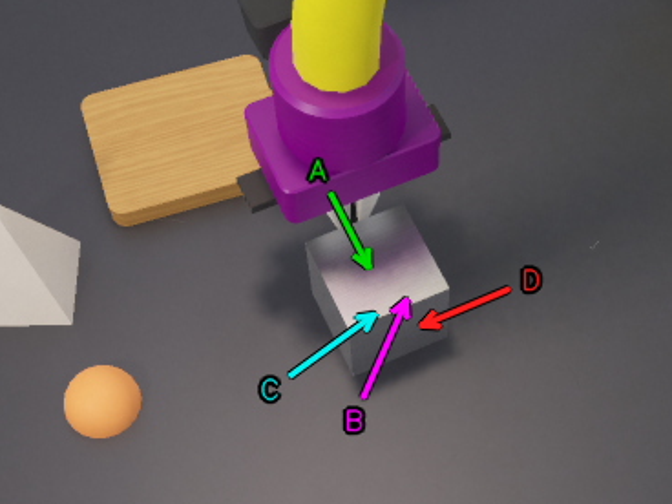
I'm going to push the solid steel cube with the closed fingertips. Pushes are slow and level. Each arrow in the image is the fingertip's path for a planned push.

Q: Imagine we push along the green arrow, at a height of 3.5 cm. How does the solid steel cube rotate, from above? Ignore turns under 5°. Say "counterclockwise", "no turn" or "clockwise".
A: no turn
